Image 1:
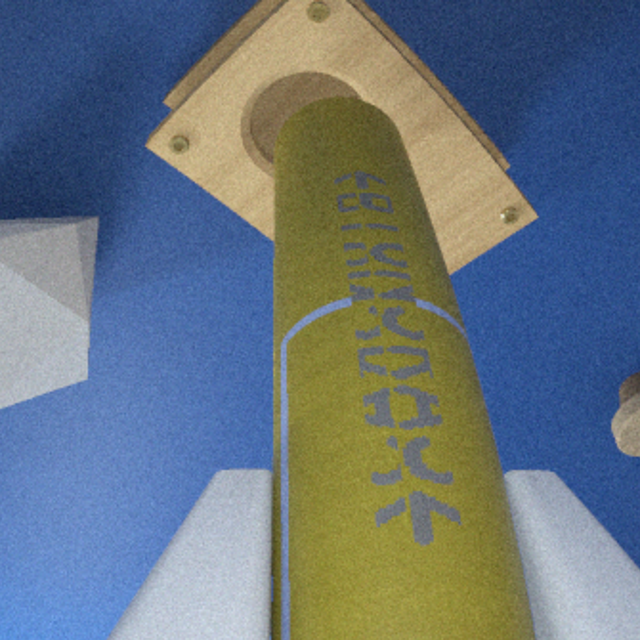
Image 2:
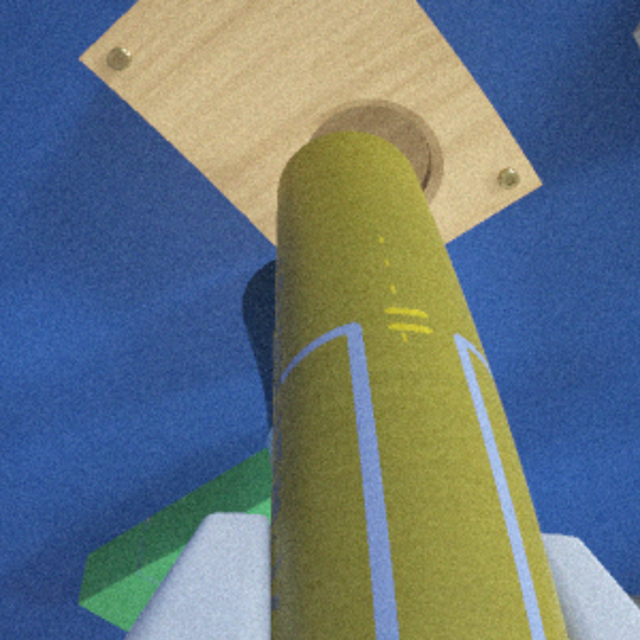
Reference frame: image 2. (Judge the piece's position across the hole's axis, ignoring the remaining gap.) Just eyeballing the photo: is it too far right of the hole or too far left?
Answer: It's too far left.

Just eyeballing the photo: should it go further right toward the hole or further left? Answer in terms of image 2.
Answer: It should go further right.

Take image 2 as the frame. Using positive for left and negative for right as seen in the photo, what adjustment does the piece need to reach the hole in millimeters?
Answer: -5 mm
